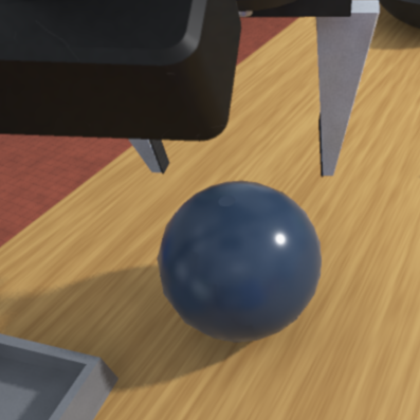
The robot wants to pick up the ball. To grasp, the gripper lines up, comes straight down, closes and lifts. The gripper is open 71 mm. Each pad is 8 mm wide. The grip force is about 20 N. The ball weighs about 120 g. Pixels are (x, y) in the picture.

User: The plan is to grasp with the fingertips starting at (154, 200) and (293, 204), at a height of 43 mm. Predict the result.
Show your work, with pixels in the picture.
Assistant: Way in: a finger hits the ball at (292, 202).
Answer: A finger hits the ball on the way in.
